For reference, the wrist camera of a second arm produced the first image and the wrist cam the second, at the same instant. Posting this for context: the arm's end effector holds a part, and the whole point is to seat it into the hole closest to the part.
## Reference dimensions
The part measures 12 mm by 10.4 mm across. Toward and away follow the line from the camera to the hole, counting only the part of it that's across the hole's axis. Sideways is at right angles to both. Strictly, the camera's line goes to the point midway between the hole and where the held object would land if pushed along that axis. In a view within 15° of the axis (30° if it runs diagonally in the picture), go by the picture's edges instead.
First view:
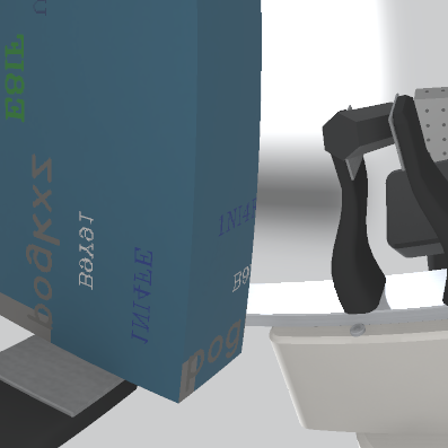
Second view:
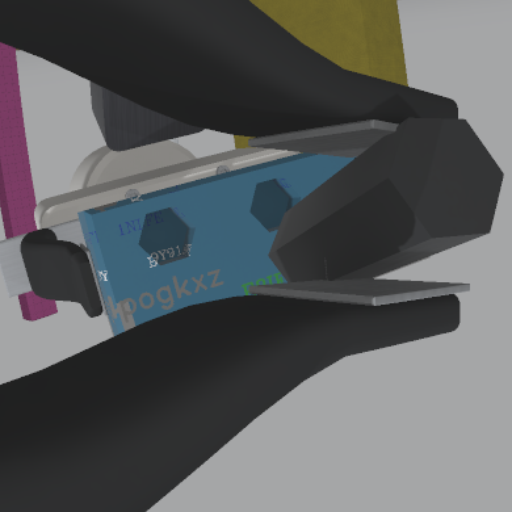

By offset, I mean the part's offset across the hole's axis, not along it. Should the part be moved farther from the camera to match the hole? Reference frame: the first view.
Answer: No
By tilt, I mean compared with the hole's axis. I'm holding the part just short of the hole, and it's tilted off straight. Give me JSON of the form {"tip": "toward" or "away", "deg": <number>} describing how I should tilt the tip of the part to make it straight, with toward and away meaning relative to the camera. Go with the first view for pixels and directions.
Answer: {"tip": "toward", "deg": 12}
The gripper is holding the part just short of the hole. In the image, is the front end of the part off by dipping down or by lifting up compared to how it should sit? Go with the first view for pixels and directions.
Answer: up
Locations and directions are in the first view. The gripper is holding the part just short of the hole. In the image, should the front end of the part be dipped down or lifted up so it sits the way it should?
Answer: down
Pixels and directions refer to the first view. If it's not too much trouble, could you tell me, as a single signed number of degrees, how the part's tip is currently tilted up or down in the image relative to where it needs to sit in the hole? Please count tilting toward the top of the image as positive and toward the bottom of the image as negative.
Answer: +7°
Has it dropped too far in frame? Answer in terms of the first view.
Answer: No
